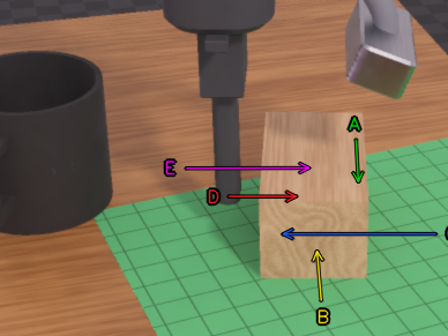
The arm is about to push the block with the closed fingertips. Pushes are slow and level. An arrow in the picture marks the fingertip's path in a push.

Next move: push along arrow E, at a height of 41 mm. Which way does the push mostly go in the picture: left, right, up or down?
right

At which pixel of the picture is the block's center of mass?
[314, 191]

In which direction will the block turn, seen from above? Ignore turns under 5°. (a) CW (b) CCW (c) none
c
